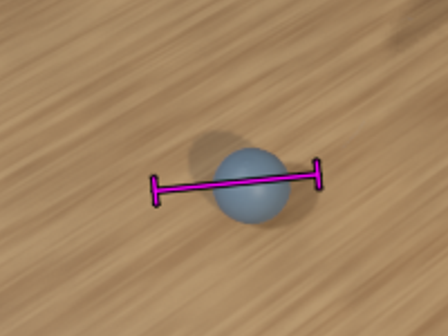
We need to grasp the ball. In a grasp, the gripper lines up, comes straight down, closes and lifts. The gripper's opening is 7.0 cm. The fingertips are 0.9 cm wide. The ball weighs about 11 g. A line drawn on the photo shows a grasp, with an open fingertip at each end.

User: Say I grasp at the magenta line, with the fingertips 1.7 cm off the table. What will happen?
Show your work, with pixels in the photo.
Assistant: Open fingertips: [155, 190] and [317, 174]
Way in: clear.
The fingers overlap it by 1.6 cm from their tips.
Width at the pads: 3.2 cm
Once gripped, the pads press on it about 5° from head-on.
Weight: about 11 g
Center of mass: [252, 185], 0.2 cm horizontally from the middle of where it's gripped
The pads can hold that.
Answer: It's held firmly, and lifts cleanly.
